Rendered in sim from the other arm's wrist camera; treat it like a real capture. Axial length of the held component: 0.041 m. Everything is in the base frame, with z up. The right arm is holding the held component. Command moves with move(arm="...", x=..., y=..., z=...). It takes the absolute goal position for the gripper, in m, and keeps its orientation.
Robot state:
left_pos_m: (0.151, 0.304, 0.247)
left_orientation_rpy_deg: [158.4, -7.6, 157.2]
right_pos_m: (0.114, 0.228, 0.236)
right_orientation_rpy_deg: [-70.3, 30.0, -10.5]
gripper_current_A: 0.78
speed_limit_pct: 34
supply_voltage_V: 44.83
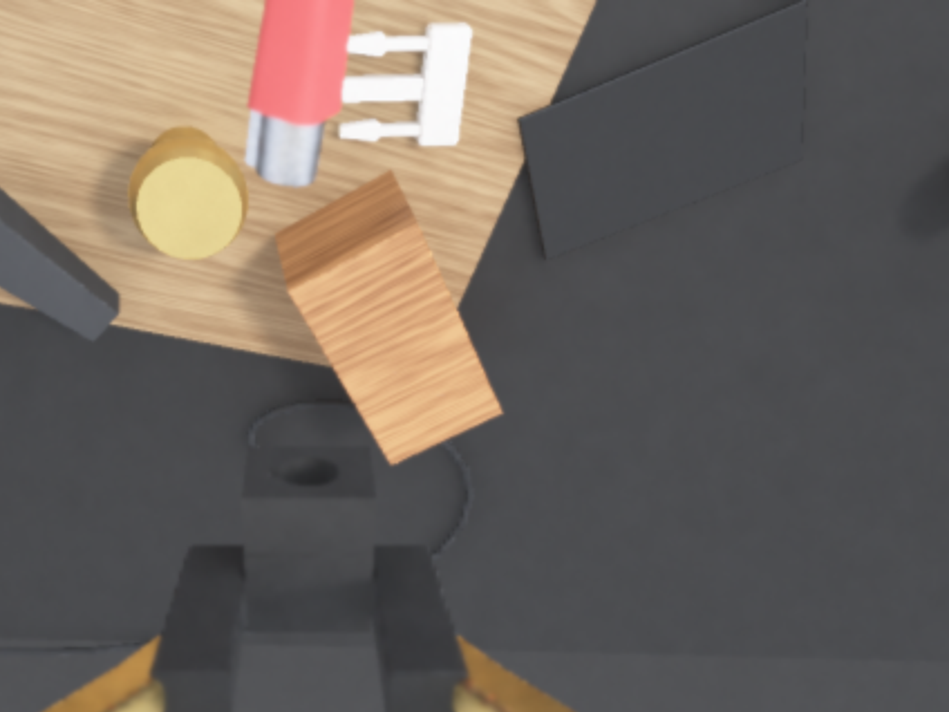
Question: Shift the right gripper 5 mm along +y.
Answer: move(arm="right", x=0.114, y=0.233, z=0.236)
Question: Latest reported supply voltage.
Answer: 44.83 V
